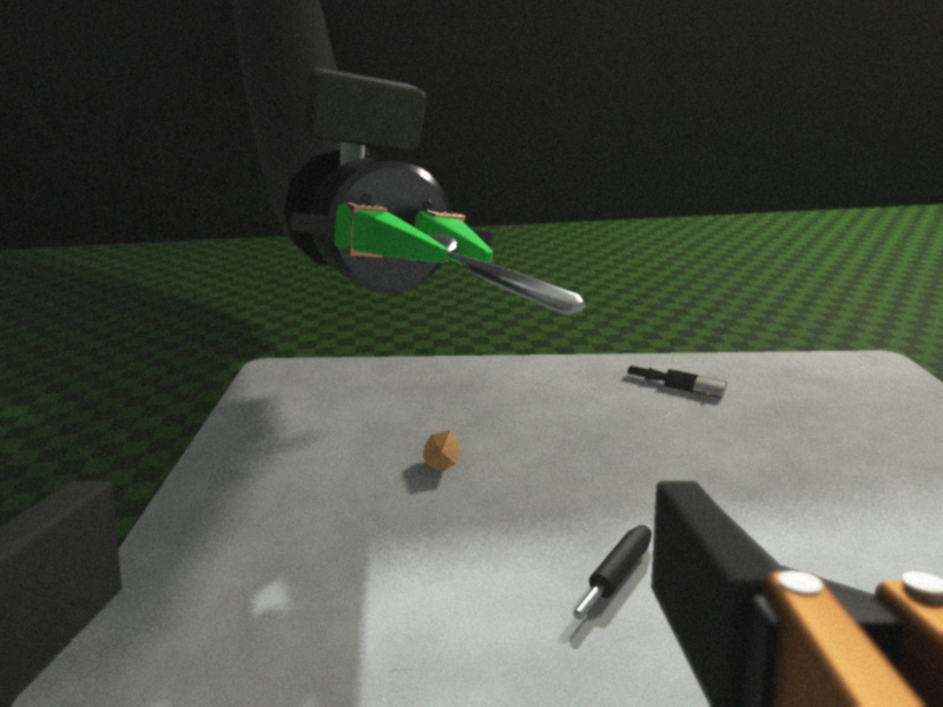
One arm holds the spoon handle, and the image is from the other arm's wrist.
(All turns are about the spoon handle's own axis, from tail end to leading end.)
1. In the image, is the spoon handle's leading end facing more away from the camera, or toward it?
toward
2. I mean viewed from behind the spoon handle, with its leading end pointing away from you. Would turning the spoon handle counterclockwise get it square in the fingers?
yes
